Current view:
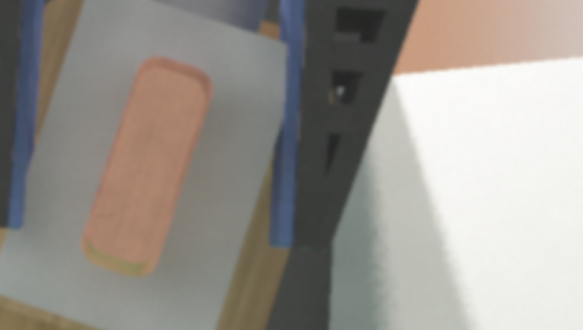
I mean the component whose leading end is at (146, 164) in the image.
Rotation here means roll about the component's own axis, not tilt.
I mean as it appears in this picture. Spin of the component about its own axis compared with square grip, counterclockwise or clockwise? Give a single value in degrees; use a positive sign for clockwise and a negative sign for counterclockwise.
15

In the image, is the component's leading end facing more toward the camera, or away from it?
toward
